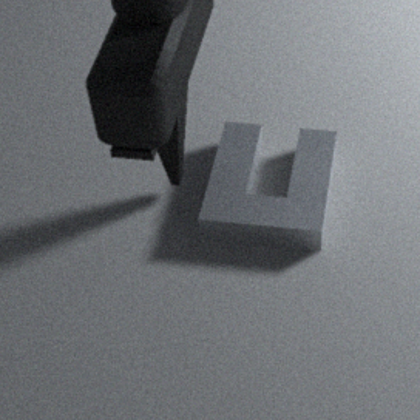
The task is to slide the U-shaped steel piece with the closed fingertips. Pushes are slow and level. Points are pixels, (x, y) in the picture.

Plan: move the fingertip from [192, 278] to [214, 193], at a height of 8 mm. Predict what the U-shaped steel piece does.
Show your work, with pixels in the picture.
In the picture, it goes mostly up.
The center of mass is at [270, 187].
The push's line passes left of the center of mass.
Pushing up, left of the center of mass, turns it clockwise.
Answer: It slides, and turns clockwise by about 25° (seen from above).
